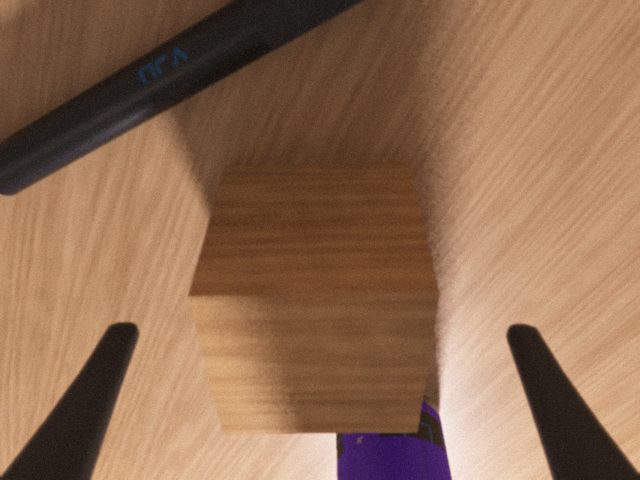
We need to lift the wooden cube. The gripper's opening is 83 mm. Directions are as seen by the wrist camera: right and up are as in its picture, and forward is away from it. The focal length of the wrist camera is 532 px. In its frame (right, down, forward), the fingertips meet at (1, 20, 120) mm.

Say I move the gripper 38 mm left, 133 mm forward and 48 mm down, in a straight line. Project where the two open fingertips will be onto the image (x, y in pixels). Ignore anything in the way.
(153, 384) and (327, 384)

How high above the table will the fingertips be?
2 mm

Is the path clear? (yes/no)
no
